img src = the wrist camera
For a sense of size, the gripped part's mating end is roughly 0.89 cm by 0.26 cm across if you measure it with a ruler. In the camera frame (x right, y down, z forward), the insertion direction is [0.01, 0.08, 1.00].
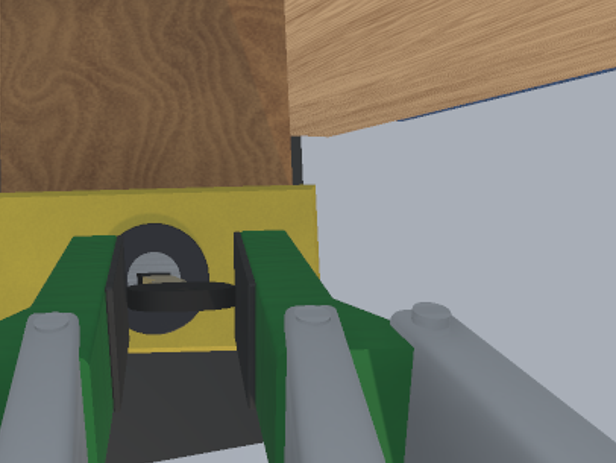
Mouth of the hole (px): (154, 278)
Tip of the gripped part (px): (155, 280)
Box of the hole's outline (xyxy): [136, 272, 171, 285]
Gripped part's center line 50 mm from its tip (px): (189, 300)
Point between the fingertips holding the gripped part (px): (180, 286)
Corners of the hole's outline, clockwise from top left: (136, 273), (170, 272), (171, 284), (137, 285)
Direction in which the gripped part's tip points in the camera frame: [-0.13, 0.09, 0.99]
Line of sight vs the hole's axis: 4 deg
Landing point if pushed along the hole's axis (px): (156, 277)
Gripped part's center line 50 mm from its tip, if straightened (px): (151, 303)
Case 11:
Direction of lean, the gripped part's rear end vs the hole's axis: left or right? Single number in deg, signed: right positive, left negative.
+8
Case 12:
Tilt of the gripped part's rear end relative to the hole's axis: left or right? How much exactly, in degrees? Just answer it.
Right, 8 deg
